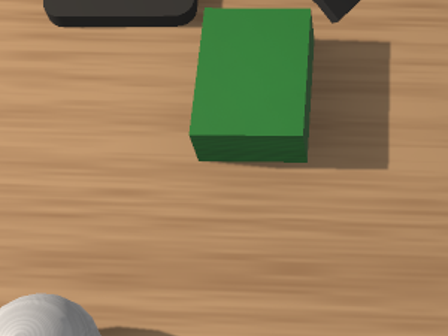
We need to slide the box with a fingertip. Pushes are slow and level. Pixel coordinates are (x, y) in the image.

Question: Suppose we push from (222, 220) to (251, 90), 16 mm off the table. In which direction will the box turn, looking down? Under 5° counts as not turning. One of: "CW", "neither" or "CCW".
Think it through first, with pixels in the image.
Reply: In the image, it goes mostly up.
The center of mass is at (255, 84).
The push's line passes through the center of mass.
Pushing up, through the center of mass, slides it with almost no turn.
Answer: neither
